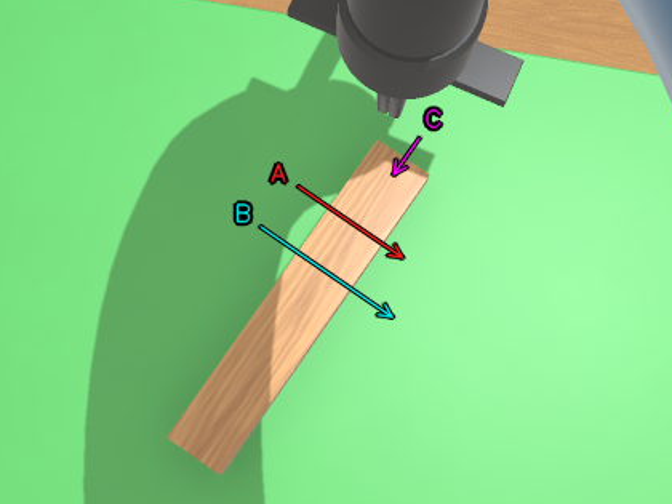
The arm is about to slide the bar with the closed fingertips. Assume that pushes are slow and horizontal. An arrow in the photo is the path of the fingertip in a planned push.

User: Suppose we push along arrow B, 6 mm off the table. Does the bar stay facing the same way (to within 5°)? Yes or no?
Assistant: No
